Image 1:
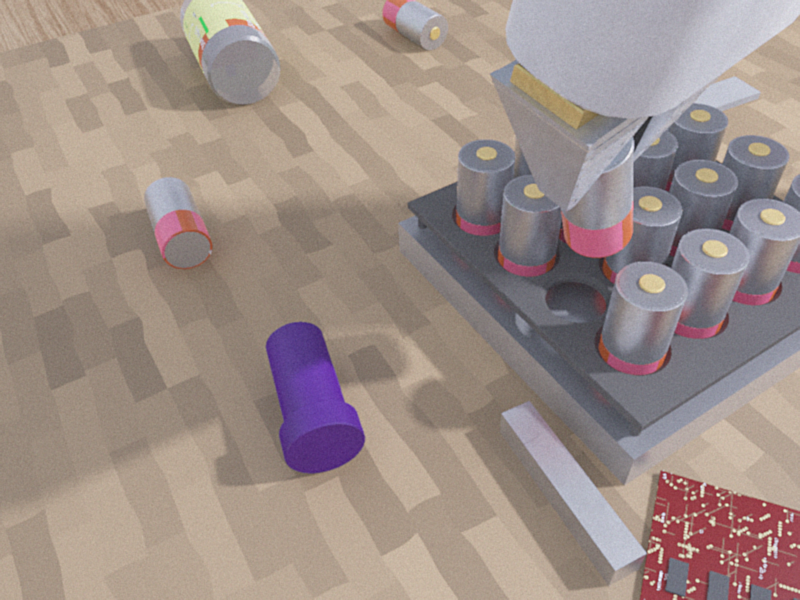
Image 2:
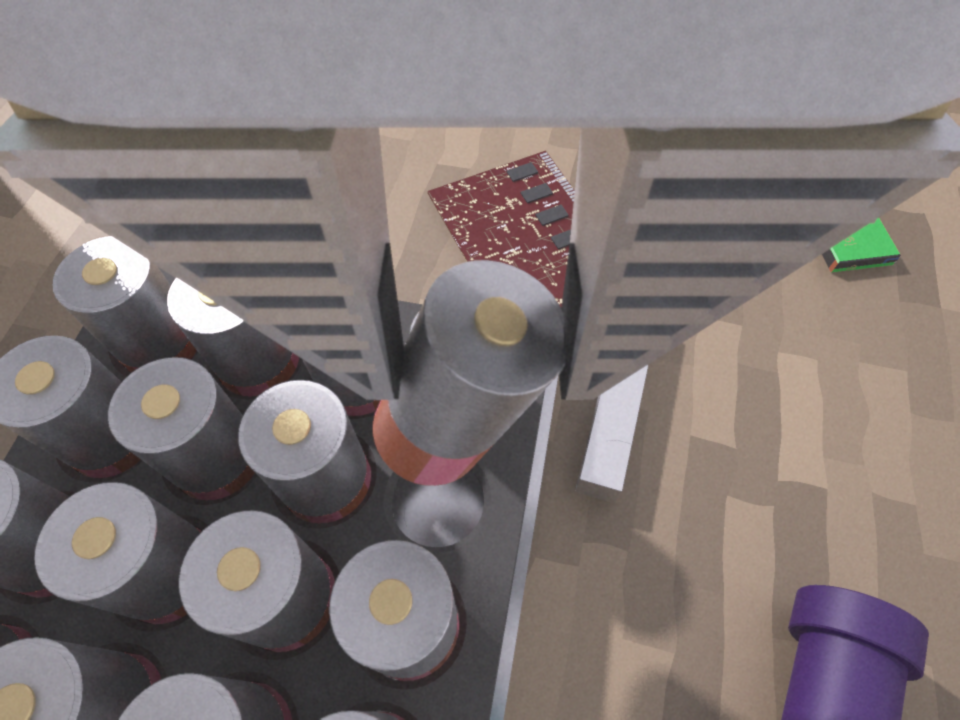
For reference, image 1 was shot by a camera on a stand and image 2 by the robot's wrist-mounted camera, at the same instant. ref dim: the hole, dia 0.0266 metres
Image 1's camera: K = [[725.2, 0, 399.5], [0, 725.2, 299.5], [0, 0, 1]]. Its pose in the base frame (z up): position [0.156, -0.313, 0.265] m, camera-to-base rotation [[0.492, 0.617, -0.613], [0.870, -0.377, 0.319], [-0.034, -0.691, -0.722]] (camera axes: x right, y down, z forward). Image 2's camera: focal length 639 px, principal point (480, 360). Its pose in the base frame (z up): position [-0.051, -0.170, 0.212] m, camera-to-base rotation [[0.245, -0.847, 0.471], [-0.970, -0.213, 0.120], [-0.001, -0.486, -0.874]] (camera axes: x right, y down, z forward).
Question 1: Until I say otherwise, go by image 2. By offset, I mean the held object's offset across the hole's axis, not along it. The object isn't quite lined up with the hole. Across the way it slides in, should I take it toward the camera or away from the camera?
toward

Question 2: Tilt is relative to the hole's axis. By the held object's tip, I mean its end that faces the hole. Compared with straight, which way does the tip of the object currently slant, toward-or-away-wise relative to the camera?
Away from the camera

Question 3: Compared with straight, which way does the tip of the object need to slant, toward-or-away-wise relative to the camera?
Toward the camera

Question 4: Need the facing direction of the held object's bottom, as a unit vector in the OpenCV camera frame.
[-0.30, 0.46, 0.84]

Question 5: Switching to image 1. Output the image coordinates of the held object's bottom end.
(597, 230)

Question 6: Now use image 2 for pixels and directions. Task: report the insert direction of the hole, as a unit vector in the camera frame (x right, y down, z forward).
[0.00, 0.49, 0.87]

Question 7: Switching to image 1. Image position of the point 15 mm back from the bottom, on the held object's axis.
(596, 207)

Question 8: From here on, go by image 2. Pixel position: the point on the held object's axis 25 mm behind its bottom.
(458, 386)

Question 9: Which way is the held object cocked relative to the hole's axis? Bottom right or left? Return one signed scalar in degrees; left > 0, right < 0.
17

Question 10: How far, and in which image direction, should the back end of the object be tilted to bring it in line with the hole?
17° to the left

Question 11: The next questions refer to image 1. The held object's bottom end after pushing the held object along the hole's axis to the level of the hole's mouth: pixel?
(582, 301)

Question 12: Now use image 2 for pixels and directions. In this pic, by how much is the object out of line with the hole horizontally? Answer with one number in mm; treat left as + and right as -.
-1.0 mm

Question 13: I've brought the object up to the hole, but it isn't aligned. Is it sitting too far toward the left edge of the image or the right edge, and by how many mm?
The right edge, 1.0 mm

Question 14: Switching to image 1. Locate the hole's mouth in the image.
(576, 296)

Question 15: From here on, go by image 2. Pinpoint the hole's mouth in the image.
(437, 498)

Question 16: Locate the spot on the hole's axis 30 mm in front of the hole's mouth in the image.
(430, 461)

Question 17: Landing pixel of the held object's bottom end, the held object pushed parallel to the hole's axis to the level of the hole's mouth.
(438, 486)

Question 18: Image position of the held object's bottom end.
(428, 431)

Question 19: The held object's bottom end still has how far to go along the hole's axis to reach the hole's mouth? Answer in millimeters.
40.2 mm

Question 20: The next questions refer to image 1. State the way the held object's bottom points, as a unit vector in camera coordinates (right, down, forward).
[0.26, 0.50, 0.82]

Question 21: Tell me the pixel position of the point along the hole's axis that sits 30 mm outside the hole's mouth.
(586, 245)

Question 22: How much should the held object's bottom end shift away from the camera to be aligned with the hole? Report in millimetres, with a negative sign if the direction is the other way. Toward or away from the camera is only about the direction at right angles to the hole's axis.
1.9

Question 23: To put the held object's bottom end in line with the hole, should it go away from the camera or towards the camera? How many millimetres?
1.9 mm away

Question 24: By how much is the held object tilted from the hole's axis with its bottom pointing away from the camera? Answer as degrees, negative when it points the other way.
15

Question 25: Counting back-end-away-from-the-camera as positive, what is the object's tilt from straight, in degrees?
-15 degrees

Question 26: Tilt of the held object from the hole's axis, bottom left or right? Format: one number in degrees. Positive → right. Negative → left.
9

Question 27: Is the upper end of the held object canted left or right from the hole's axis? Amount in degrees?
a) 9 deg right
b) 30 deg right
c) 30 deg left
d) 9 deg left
d

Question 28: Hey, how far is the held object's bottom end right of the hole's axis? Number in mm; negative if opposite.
3.0

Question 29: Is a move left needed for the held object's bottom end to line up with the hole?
Yes
